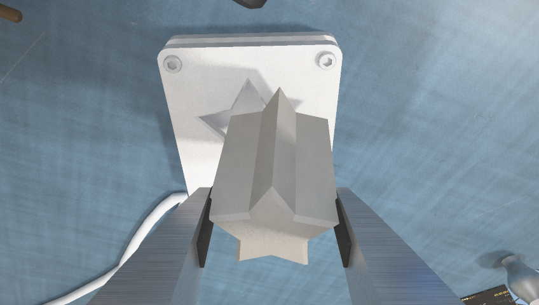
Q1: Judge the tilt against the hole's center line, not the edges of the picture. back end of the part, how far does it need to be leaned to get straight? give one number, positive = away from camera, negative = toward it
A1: -4°
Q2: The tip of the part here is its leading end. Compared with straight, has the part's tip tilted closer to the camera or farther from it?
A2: Closer to the camera.
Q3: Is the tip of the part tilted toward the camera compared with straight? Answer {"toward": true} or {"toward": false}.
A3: {"toward": true}
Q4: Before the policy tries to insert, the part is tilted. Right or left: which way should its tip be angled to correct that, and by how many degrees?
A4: Left, 3 degrees
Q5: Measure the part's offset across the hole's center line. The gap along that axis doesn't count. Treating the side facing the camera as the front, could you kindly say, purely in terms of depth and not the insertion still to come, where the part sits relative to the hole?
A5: In front of it
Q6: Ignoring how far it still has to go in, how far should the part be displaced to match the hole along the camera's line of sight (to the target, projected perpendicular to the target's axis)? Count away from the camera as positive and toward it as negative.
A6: +7 mm
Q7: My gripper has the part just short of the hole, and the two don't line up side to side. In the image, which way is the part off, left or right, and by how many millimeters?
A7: Right, 11 mm
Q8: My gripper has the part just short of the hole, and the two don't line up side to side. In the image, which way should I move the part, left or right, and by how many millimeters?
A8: Left, 11 mm
